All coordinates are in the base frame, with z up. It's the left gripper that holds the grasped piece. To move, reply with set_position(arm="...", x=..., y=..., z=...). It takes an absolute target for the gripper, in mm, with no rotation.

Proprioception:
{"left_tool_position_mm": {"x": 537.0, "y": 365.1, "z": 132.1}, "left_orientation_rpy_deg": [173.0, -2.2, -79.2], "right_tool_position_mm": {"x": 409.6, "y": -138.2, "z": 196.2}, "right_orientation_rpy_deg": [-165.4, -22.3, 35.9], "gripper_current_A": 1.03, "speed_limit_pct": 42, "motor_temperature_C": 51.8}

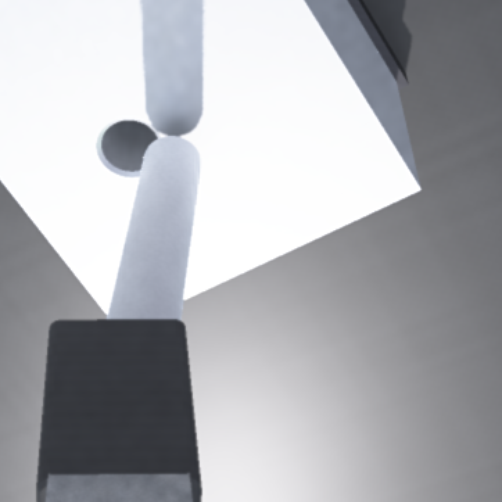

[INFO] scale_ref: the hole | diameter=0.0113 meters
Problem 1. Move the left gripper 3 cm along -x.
set_position(arm="left", x=507.0, y=365.1, z=132.1)
